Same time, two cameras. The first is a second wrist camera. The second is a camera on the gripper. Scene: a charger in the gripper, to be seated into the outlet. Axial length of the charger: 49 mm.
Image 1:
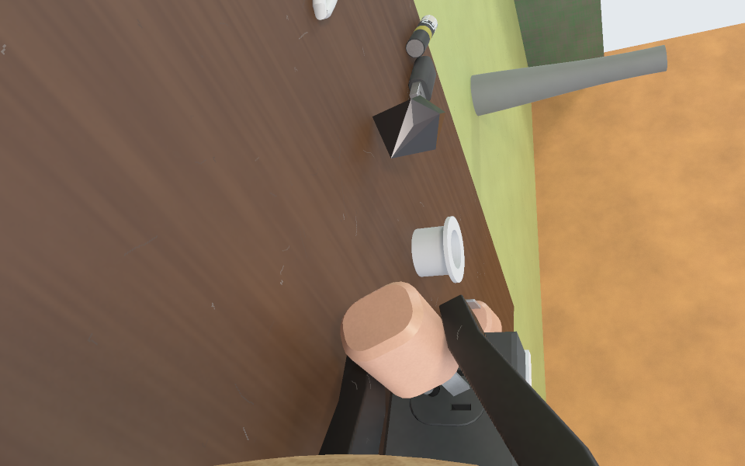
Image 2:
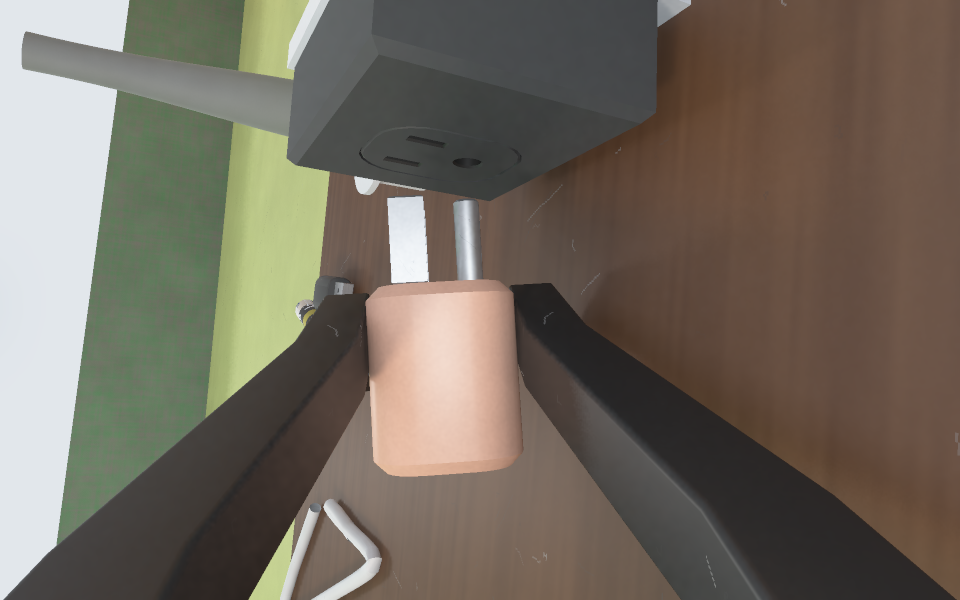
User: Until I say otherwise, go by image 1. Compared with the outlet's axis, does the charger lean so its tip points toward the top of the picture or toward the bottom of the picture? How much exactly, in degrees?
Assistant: Down, 2°
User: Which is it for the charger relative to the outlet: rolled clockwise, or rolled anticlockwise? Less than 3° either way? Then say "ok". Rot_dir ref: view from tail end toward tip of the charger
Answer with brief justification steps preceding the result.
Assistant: Across its tip, its midline runs from (422, 391) to (463, 371)
Matched to the outlet, that would run from (421, 382) to (464, 379)
So it's rolled about 23° anticlockwise
Answer: Anticlockwise
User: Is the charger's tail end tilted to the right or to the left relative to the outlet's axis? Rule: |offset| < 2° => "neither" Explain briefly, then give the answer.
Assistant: Tip at (442, 381)
30 mm back along its center line: (405, 344)
If it were straight, that would be at (416, 345)
The difference has a component of 11.7 px to the left
At about 3.09 px/mm, that's 11.7 / 3.09 = 3.8 mm
Its tail end leans asin(3.8 / 30) = 7° that way, so its tip points to the right
Answer: Left
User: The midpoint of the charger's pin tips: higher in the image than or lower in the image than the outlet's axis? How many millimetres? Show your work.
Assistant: Tip at (442, 381), outlet at (447, 389)
Gap along the axis ≈ 9.0 mm
Pushed straight in, it lands at (449, 390)
Its miss has a component of 1.6 px toward the bottom of the picture
Scale that way ≈ 2.67 px/mm
Offset = 1.6 / 2.67 = 0.6 mm
Answer: Lower, 0.6 mm
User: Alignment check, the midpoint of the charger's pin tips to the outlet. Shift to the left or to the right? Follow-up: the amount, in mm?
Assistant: Left, 0.7 mm
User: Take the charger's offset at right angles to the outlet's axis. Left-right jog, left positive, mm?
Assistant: 0.7 mm
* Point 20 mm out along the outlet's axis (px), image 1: (431, 367)
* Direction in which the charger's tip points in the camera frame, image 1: [0.48, 0.56, 0.67]
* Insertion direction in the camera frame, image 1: [0.37, 0.57, 0.74]
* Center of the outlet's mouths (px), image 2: (439, 157)
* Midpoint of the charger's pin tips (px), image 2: (434, 202)
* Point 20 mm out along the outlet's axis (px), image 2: (433, 260)
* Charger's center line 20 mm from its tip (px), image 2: (440, 308)
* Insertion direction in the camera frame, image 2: [0.05, -0.99, 0.14]
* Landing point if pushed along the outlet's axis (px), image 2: (437, 156)
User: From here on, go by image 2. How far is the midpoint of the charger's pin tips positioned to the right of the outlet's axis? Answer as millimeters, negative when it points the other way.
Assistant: -0.5
